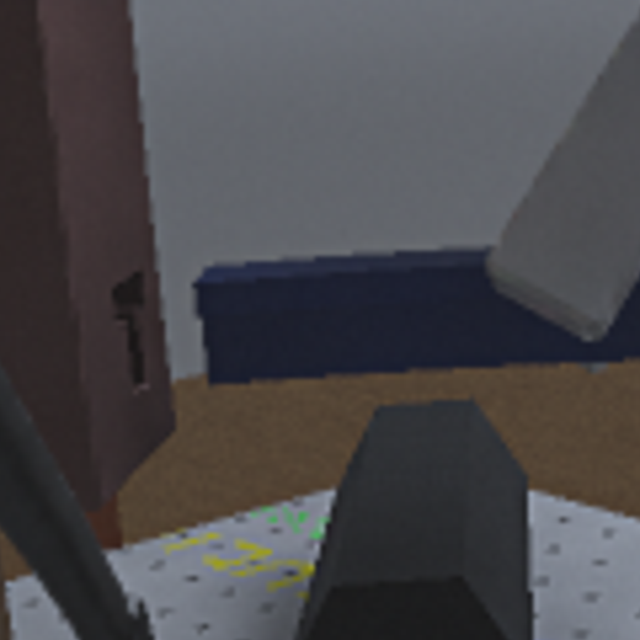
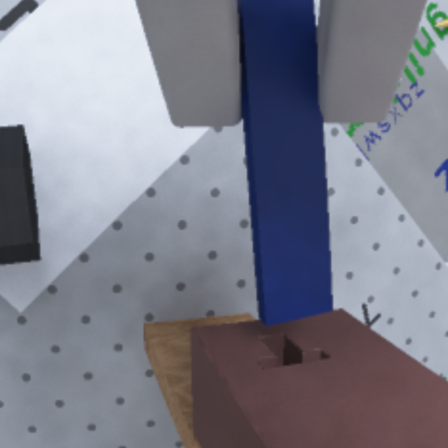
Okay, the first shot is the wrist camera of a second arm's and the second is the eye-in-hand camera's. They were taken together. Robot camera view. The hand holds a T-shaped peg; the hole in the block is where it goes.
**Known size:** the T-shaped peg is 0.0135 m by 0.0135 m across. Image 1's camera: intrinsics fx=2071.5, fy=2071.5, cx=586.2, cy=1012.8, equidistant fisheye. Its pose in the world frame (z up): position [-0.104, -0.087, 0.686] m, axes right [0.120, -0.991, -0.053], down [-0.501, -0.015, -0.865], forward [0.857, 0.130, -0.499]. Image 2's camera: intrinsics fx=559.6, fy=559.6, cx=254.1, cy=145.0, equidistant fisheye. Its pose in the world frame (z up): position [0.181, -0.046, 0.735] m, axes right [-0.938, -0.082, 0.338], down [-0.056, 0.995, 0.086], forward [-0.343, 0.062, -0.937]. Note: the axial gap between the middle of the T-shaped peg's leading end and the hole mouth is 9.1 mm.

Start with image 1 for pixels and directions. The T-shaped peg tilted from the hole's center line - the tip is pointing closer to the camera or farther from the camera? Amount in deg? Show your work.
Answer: If it were straight, the T-shaped peg would be seen about 76° from end-on
It's seen about 82° from end-on
Its back end leans 82 - 76 = 6° farther from the camera, so its tip points closer to the camera
Final answer: 6 degrees closer
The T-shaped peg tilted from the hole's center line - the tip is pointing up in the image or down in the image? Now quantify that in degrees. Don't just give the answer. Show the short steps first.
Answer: Tip at (205, 328)
30 mm back along its center line: (451, 311)
If it were straight, that would be at (449, 311)
The difference has a component of 0.1 px down in the image
At about 8.18 px/mm, that's 0.1 / 8.18 = 0.0 mm
Its back end leans asin(0.0 / 30) = 0° that way
Final answer: 0 degrees
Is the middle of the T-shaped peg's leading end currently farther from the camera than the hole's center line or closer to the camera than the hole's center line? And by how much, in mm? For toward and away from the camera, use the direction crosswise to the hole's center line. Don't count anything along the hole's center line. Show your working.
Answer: Image 1: tip at (205, 328), hole at (134, 334)
Image 2: tip at (286, 306), hole at (284, 348)
Let g be the gap along the axis, d the offset away from image 1's camera, and s the offset downward in image 1
s ≈ 0.0 mm
In image 1 it looks 8.7 mm out along the axis: 0.96 g + 0.27 d = 8.7
In image 2 it looks 0.0 mm across the axis (right is positive): -0.97 d - 0.23 s = 0.0
Solving: g = 9.1 mm, d = 0.0 mm
Final answer: 0.0 mm
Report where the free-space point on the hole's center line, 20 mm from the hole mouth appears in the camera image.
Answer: (293, 321)
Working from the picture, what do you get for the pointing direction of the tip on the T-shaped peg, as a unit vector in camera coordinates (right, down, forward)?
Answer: [-1.00, 0.05, -0.02]
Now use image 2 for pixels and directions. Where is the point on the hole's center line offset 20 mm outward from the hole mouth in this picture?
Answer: (288, 253)
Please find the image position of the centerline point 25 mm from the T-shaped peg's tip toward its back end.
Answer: (277, 180)
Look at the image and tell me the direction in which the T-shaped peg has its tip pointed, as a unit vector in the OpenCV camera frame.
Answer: [0.08, 0.99, 0.10]
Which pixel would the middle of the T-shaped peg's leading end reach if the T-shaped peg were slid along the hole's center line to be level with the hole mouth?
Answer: (284, 348)
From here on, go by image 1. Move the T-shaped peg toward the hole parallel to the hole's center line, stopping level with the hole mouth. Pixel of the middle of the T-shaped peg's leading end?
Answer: (134, 334)
